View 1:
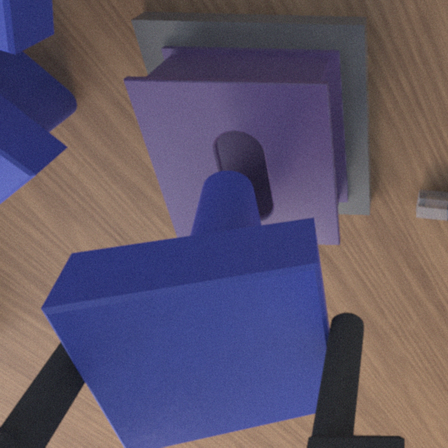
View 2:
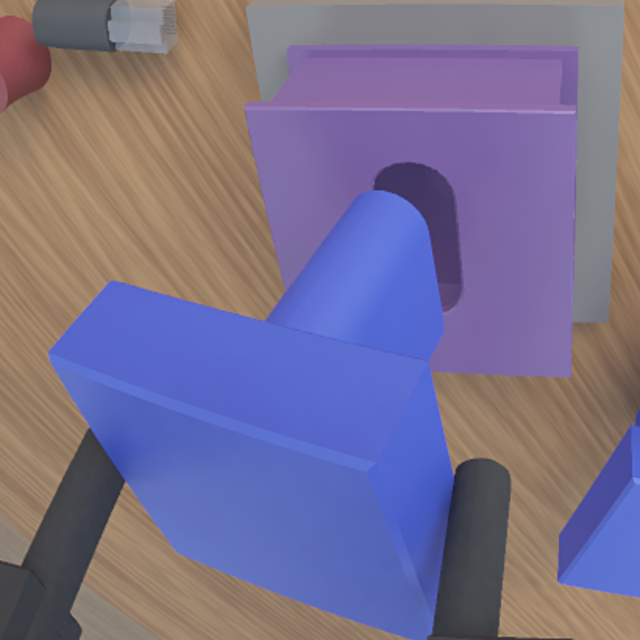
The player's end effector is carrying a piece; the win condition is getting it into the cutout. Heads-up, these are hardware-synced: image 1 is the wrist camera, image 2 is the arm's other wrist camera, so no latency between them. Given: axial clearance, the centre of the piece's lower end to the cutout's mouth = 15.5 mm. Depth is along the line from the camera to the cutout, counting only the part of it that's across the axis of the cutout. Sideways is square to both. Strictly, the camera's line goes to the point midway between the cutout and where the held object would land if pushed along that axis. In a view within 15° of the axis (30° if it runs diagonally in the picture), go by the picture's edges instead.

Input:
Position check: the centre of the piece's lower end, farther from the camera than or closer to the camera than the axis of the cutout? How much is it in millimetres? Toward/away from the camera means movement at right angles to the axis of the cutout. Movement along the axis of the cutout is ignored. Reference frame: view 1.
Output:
4.5 mm farther
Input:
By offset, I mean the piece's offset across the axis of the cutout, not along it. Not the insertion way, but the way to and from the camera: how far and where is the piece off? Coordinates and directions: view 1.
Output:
4.5 mm too far from the camera
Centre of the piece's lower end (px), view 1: (235, 218)
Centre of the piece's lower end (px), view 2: (398, 272)
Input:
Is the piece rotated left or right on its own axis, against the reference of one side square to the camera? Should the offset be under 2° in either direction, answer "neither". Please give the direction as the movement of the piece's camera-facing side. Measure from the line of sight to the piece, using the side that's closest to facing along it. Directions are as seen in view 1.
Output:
Left
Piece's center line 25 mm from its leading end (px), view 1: (228, 269)
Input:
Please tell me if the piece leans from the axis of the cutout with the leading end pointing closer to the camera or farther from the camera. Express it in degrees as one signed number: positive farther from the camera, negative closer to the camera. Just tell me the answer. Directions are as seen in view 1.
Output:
9
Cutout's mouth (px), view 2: (417, 245)
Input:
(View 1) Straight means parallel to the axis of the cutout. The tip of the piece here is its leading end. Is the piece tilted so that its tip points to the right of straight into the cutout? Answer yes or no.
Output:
no
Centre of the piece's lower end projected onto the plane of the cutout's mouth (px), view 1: (248, 190)
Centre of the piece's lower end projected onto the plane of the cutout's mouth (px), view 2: (413, 225)
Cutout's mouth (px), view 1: (244, 179)
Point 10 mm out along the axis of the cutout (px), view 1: (236, 196)
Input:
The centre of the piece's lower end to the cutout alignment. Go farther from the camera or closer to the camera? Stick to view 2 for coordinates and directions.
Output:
Farther
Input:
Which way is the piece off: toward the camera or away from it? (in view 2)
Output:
Toward the camera, 4.9 mm.
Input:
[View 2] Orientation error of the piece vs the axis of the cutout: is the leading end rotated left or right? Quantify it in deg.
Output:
12° right
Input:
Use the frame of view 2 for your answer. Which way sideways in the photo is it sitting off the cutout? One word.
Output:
left
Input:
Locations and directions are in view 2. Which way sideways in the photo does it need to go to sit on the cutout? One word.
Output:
right
